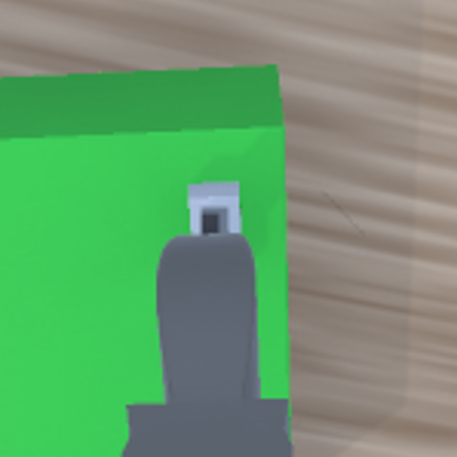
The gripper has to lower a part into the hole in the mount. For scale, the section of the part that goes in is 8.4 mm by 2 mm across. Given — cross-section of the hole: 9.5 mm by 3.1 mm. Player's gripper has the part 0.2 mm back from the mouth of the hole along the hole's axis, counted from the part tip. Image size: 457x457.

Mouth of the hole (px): (216, 242)
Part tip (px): (211, 242)
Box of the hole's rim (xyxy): [200, 206, 231, 276]
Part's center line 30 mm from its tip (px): (212, 407)
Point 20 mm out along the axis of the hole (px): (216, 344)
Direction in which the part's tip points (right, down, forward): [0.00, -0.51, 0.86]
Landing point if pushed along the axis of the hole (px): (211, 241)

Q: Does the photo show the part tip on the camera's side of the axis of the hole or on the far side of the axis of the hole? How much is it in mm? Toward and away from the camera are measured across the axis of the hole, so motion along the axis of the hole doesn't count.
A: 0.0 mm

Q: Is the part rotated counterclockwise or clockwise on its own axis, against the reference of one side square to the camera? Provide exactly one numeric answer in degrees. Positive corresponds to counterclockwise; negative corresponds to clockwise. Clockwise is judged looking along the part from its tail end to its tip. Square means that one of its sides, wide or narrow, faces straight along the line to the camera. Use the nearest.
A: +2.9

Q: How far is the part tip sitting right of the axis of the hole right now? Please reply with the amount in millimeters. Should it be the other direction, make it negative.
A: -0.5
